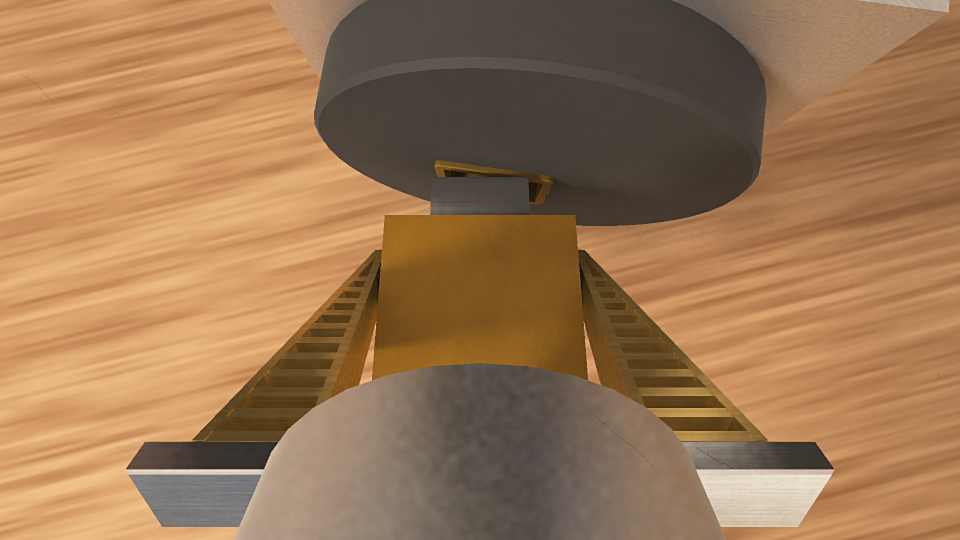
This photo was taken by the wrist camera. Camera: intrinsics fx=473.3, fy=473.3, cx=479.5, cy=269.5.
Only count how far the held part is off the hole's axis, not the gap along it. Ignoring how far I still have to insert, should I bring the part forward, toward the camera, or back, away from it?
I should bring it back.
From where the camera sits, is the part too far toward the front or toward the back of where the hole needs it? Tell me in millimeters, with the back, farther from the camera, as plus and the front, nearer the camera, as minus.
-6.1 mm
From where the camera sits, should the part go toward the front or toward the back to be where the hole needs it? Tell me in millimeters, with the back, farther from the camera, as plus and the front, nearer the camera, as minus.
+6.1 mm
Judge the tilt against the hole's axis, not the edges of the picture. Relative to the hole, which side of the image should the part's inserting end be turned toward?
Right
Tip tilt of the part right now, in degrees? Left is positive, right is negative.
+8°
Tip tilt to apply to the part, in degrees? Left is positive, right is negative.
-8°
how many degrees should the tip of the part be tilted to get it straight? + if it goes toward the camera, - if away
+15°
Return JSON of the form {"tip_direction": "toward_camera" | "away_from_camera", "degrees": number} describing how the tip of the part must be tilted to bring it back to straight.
{"tip_direction": "toward_camera", "degrees": 15}
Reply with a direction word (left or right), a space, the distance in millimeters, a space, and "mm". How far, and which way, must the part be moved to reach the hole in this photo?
right 3.5 mm
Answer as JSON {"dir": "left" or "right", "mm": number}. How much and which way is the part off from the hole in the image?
{"dir": "left", "mm": 3.5}
